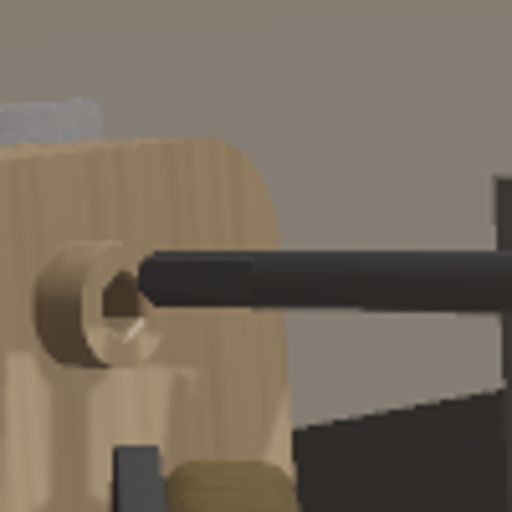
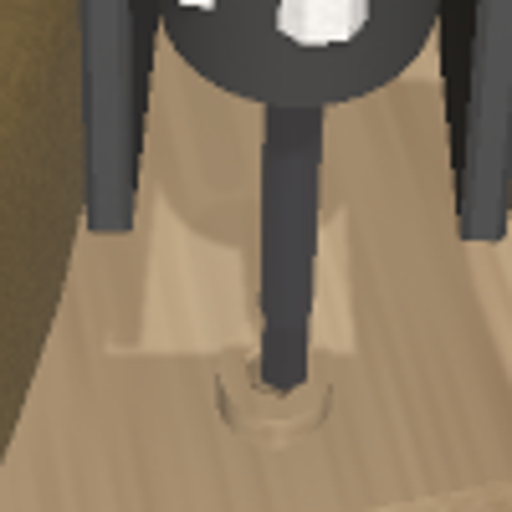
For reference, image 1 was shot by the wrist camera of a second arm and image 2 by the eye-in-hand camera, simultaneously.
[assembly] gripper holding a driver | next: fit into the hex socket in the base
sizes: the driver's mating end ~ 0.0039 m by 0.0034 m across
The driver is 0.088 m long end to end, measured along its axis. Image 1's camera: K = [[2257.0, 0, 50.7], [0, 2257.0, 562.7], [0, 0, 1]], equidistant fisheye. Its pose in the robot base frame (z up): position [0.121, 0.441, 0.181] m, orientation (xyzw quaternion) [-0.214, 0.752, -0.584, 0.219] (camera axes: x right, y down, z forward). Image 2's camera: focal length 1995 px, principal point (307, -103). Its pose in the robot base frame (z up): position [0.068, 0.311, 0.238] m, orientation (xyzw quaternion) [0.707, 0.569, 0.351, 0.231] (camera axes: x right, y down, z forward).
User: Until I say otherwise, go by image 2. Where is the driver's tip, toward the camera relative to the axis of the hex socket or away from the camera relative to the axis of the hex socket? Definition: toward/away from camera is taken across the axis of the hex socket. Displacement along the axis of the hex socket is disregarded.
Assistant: toward
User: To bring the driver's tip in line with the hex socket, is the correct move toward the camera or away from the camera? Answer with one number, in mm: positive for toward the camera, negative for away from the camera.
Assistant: -1.9
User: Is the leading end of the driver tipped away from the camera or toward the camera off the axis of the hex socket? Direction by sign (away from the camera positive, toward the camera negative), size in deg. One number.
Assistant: 1
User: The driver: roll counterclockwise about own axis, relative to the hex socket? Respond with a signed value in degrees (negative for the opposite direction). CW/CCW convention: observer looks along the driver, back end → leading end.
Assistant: -12
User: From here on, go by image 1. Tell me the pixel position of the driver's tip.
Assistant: (152, 278)
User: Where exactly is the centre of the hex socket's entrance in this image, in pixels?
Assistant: (125, 305)
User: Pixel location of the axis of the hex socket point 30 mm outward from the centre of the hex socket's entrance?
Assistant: (486, 318)
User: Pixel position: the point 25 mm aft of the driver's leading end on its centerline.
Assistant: (458, 282)
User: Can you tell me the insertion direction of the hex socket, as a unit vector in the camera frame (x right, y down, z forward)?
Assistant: [-0.72, -0.10, 0.69]
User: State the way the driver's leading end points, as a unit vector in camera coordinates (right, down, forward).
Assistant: [-0.73, -0.09, 0.68]
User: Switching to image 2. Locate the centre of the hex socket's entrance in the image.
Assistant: (276, 367)
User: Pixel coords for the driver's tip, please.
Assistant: (284, 371)
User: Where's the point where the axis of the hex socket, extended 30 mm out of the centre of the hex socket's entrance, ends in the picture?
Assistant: (290, 142)
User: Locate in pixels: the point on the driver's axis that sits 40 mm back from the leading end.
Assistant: (295, 51)
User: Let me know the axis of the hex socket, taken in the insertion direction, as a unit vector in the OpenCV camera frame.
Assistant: [-0.04, 0.67, 0.74]
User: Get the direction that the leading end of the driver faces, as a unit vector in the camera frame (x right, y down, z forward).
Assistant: [-0.03, 0.66, 0.75]
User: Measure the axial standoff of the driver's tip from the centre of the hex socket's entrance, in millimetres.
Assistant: 2.8 mm
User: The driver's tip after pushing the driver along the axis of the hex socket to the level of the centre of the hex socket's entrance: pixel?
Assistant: (282, 389)
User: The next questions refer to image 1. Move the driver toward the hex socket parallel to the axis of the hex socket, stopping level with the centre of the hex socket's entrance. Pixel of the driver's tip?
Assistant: (122, 277)
